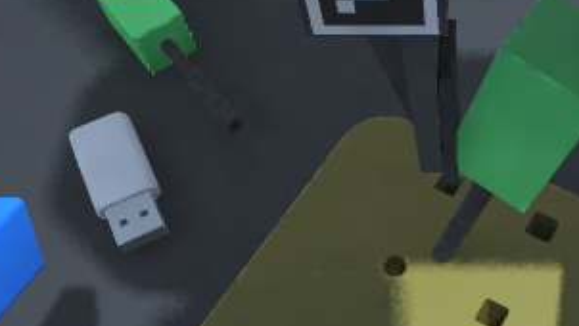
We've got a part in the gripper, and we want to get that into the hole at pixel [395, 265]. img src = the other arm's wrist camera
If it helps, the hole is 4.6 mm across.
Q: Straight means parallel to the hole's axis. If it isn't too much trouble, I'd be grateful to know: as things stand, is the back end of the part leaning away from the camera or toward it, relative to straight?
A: Toward
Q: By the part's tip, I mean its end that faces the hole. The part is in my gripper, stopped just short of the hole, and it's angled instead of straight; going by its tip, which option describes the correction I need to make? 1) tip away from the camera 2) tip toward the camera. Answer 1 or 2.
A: 2
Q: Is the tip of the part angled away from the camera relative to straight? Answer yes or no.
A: yes
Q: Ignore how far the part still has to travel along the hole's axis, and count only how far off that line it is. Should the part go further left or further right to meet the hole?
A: left
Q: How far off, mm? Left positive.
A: -10 mm
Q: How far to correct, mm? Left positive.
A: 10 mm
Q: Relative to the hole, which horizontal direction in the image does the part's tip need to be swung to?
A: Right
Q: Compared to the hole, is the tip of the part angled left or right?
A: Left.
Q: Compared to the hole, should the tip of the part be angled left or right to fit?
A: Right.
